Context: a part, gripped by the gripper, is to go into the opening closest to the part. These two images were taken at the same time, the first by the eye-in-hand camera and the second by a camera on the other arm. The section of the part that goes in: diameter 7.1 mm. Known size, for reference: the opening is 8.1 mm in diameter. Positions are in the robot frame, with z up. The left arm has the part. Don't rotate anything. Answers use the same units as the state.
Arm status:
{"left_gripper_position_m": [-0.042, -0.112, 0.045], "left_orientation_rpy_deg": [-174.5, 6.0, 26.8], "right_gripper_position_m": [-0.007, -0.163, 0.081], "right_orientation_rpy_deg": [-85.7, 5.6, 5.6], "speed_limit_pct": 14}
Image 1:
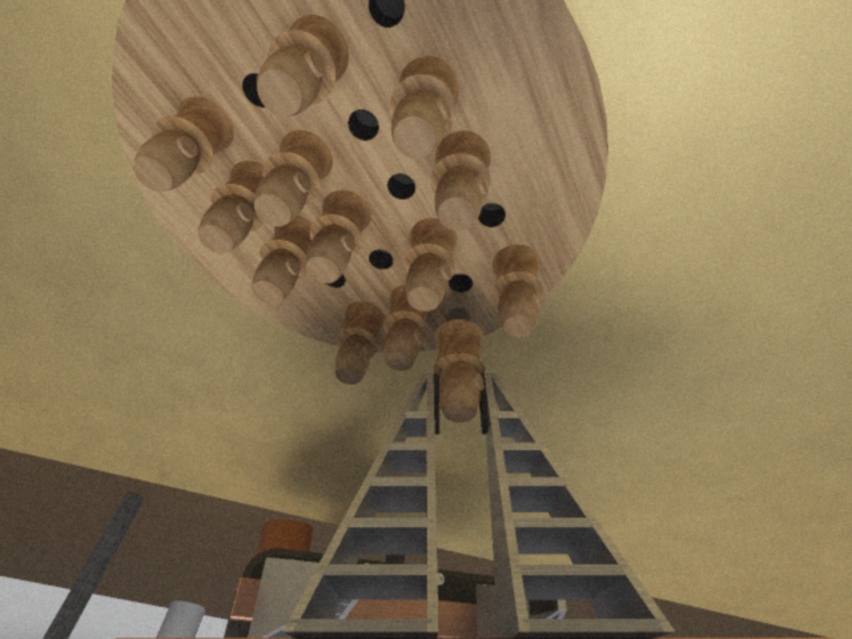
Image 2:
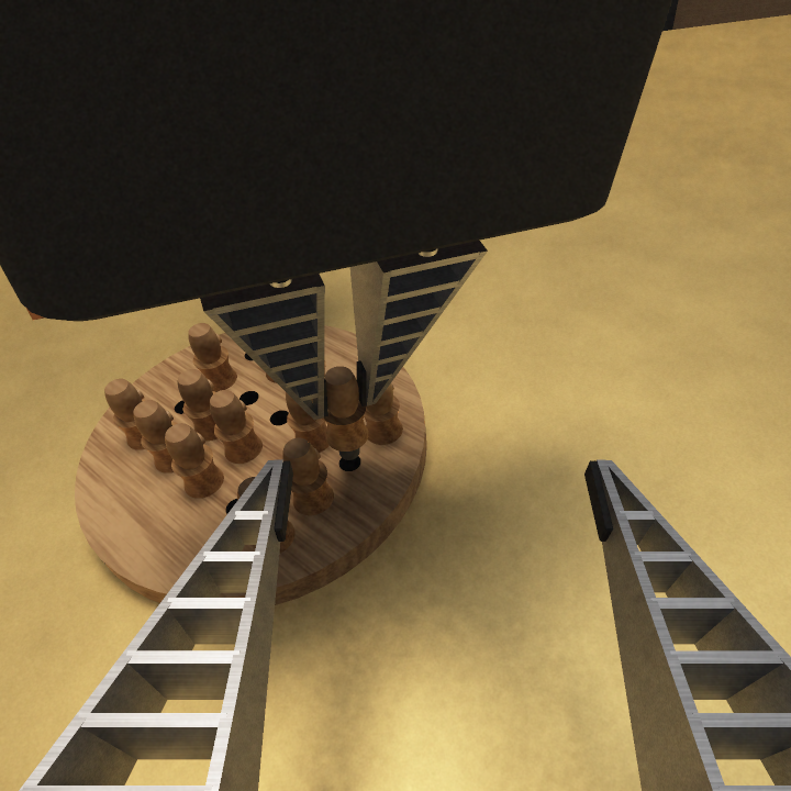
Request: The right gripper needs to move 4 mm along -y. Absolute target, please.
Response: [-0.007, -0.167, 0.081]
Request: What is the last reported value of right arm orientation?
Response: [-85.7, 5.6, 5.6]
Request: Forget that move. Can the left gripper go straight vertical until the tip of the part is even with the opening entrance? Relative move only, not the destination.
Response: [0.000, 0.000, -0.011]
